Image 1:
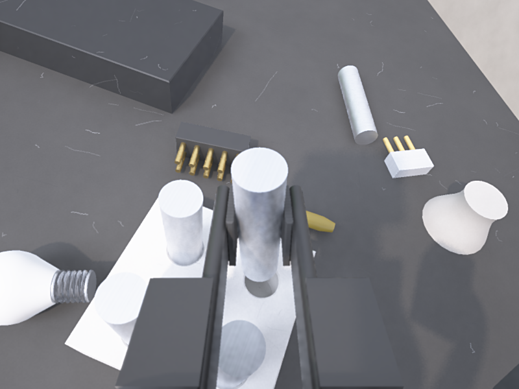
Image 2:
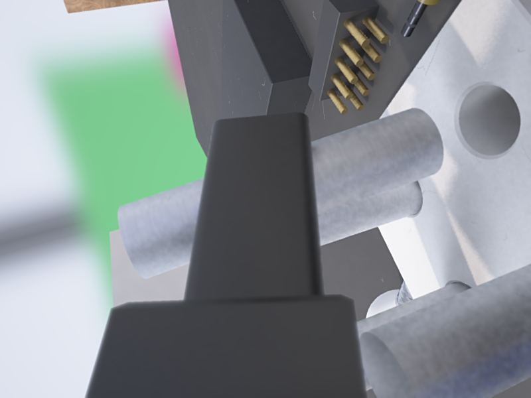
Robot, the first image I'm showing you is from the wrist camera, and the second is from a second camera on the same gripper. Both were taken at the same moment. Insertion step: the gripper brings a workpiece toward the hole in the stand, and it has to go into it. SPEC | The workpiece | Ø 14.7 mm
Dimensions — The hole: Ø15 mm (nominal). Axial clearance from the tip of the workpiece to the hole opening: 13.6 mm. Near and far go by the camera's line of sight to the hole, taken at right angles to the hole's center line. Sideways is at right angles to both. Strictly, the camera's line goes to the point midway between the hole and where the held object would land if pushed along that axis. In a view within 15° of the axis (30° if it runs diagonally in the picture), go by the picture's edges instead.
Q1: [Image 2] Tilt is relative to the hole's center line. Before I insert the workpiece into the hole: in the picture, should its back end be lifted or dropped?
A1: Lifted
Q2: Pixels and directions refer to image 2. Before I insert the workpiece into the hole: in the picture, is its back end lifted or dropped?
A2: Dropped
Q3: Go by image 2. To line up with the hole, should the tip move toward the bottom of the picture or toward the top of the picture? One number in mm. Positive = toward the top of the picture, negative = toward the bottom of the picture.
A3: 0.5
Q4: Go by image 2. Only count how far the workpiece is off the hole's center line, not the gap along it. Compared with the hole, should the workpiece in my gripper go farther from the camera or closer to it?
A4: It should go closer to the camera.
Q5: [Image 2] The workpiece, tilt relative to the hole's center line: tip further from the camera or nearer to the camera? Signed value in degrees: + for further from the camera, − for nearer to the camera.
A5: -8
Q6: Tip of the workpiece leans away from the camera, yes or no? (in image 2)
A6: No
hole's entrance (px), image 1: (261, 280)
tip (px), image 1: (259, 264)
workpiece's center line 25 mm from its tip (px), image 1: (259, 234)
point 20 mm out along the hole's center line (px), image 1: (269, 263)
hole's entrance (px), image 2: (484, 121)
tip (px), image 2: (420, 142)
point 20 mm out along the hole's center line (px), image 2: (404, 143)
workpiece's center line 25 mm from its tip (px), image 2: (310, 180)
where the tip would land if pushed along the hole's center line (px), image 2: (471, 127)
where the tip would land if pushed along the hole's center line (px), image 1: (255, 275)
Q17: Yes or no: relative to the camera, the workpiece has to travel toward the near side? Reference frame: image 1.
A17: Yes
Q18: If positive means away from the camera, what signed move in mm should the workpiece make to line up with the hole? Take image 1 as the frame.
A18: -0.7 mm
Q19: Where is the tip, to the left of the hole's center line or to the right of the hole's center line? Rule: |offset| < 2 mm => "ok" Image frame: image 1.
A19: left
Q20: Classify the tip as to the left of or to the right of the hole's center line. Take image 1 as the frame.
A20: left
